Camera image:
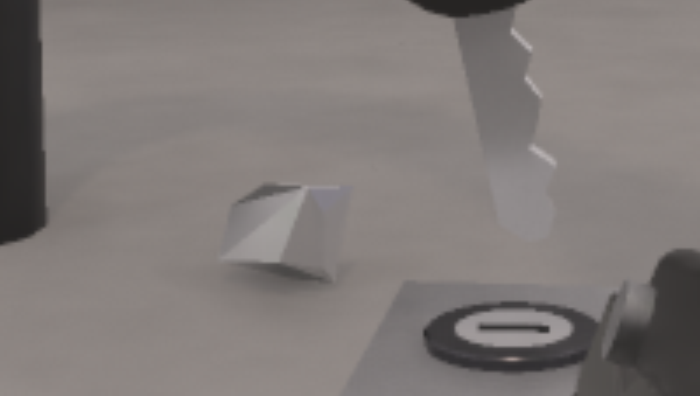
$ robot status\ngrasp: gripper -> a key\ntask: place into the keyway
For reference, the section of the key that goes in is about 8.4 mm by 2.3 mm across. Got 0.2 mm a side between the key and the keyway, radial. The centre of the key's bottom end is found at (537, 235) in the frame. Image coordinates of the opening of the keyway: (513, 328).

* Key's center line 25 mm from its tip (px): (496, 47)
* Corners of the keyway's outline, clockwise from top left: (479, 323), (550, 325), (548, 332), (476, 330)
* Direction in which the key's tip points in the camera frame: [0.17, 0.92, 0.36]
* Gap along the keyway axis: 10.7 mm
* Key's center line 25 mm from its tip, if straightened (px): (539, 34)
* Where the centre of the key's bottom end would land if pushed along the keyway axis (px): (536, 319)
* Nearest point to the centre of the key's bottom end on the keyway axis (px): (514, 243)

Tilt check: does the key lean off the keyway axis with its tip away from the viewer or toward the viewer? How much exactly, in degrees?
Away, 10.4 deg

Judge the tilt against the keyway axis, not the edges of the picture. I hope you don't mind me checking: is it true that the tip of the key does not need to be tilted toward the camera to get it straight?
No

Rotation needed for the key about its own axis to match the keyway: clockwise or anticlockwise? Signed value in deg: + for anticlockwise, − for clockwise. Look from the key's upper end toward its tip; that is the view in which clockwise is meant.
-7.7

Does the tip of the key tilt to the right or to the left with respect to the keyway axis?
Right

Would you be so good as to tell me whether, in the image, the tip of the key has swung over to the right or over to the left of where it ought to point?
It has swung 11.6° over to the right.
